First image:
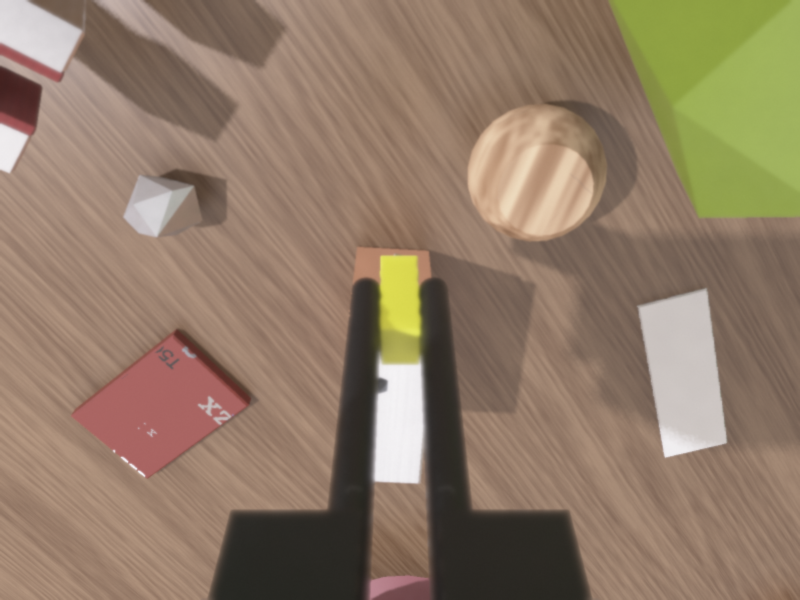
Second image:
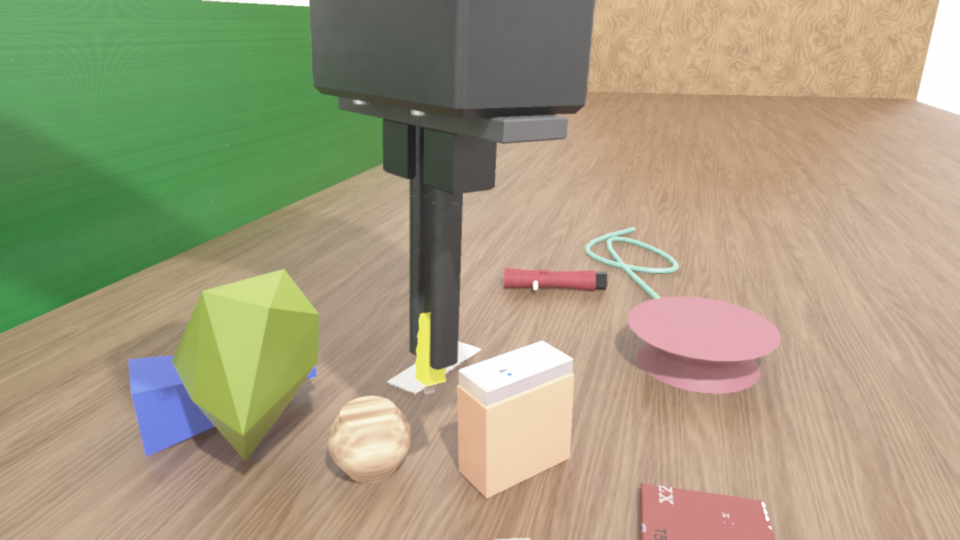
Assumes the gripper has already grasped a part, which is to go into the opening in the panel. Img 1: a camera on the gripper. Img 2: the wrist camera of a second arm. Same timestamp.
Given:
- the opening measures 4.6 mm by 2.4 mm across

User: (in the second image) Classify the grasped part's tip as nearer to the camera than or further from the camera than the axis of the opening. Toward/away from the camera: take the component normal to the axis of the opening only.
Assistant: Nearer

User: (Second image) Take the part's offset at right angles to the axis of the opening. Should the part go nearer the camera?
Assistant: No

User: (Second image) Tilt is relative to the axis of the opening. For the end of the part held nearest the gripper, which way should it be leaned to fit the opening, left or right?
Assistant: left

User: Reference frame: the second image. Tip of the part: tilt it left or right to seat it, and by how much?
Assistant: Right by 6°

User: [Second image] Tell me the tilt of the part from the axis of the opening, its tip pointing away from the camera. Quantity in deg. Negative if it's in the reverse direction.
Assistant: -5
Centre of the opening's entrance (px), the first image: (382, 385)
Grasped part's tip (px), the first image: (399, 261)
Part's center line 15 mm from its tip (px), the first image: (399, 301)
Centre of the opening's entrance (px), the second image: (503, 370)
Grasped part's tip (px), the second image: (428, 392)
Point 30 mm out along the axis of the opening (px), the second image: (503, 300)
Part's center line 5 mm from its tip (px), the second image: (429, 379)
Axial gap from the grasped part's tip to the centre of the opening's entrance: 1 mm
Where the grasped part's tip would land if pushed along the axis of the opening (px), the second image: (428, 394)
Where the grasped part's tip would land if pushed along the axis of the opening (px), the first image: (399, 259)
